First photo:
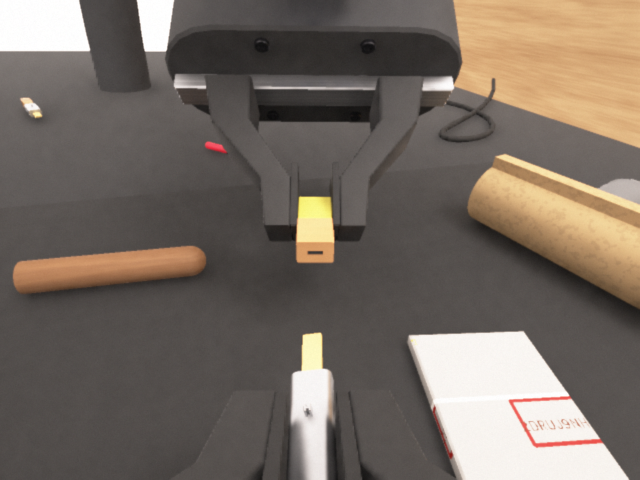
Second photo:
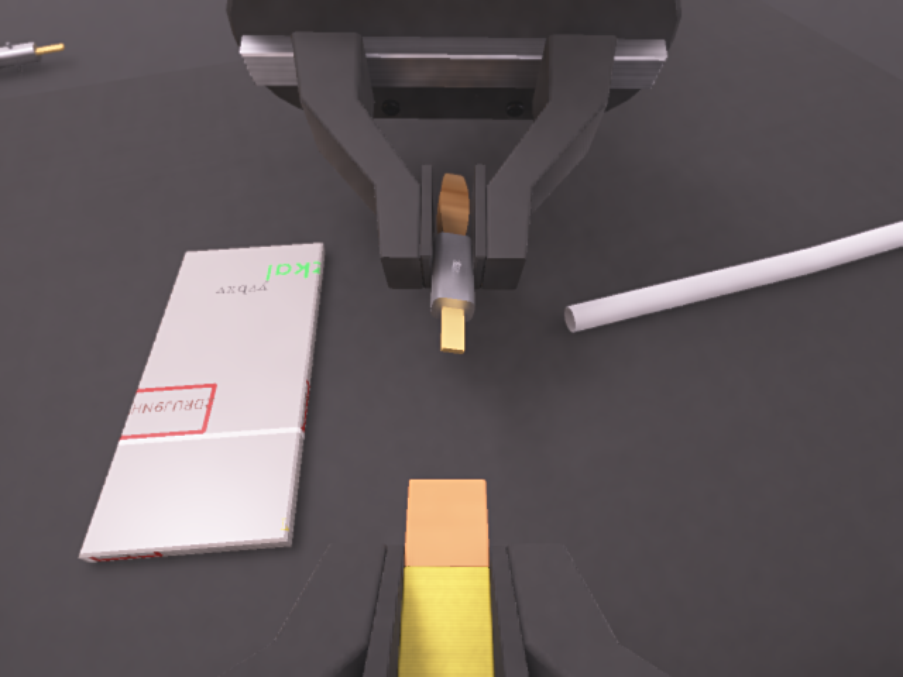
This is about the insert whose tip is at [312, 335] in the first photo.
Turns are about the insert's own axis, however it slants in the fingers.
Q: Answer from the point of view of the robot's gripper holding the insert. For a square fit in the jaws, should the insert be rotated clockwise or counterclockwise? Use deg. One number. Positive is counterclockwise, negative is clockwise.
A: -10
